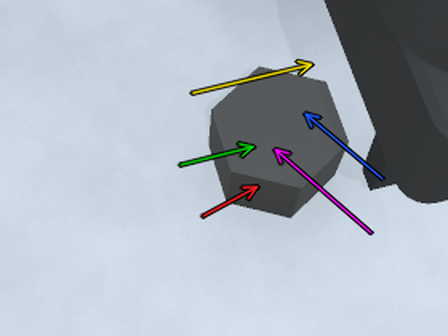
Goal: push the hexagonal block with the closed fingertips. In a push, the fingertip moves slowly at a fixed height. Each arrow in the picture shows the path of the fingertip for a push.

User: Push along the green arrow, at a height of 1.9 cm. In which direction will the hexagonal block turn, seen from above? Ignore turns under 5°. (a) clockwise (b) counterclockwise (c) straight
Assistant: c

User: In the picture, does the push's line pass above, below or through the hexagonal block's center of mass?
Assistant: Through it

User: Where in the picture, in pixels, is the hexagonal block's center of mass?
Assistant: [275, 143]

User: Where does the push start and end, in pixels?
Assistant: From [180, 164] to [252, 146]
